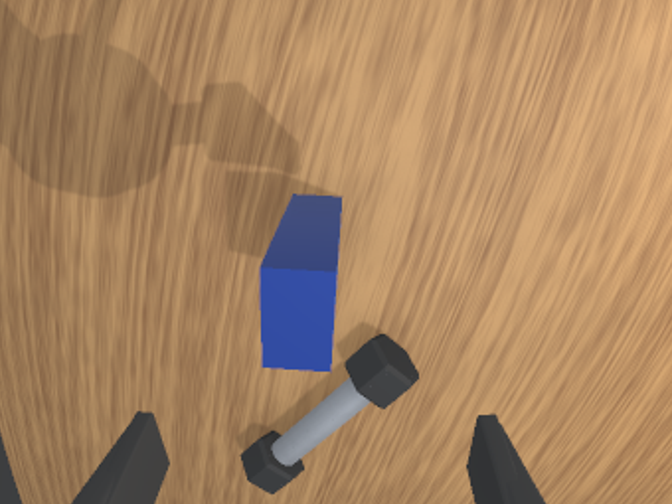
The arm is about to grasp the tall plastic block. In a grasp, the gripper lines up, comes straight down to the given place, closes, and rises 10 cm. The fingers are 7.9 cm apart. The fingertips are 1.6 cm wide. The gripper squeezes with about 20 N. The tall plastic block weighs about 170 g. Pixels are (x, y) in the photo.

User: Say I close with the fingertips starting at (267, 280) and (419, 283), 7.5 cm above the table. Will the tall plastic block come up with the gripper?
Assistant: Yes
